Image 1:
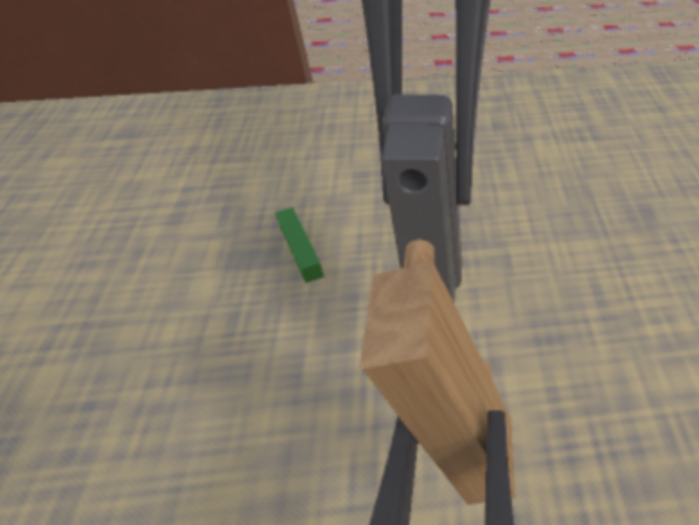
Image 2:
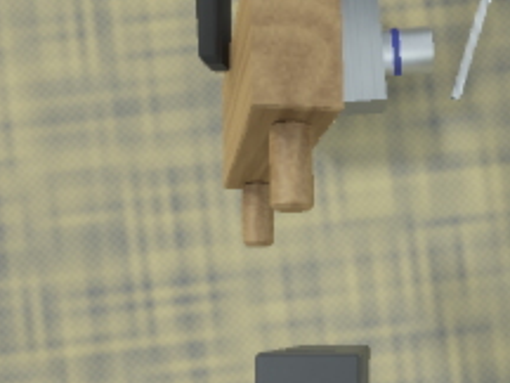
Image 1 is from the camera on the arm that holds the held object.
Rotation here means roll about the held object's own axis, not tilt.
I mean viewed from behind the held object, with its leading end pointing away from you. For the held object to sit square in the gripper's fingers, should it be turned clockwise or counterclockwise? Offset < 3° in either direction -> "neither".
Clockwise

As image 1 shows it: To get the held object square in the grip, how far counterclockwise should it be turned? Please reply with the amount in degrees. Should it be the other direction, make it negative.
-15

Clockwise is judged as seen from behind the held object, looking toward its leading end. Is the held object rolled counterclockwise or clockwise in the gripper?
Counterclockwise

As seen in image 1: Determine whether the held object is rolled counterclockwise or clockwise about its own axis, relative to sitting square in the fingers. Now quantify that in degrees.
Counterclockwise, 15°
